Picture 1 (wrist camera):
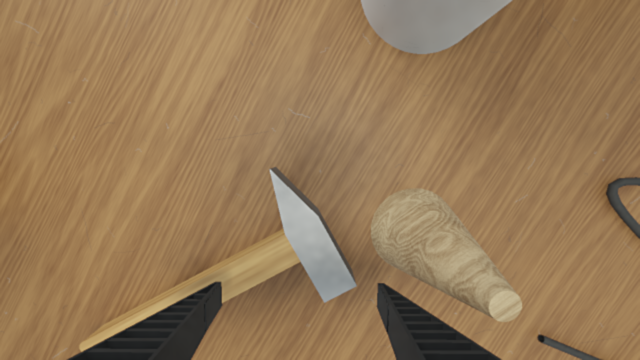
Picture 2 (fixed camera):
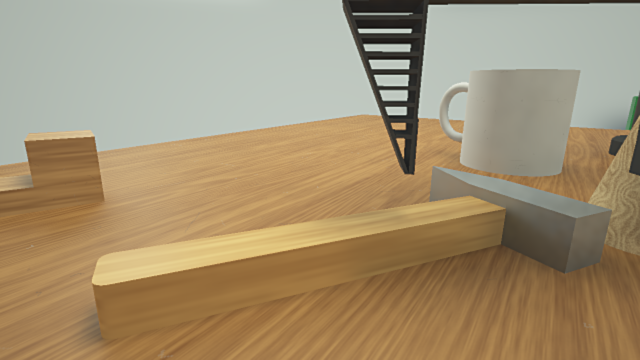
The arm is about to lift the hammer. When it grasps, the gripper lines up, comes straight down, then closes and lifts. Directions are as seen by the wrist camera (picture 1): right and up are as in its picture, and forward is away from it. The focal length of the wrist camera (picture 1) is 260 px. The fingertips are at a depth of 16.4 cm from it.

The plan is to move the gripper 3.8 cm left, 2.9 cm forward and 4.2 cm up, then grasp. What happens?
A finger hits the hammer on the way in.

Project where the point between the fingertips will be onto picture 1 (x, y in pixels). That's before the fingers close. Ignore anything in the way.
(252, 221)

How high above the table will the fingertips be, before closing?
0.7 cm
